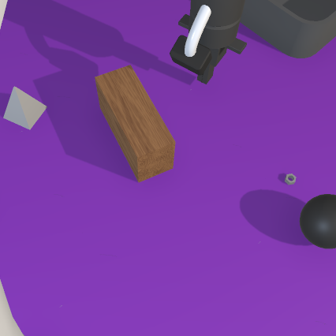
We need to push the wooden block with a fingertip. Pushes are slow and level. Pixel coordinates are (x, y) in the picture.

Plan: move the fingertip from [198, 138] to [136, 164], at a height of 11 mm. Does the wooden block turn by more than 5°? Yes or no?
Yes
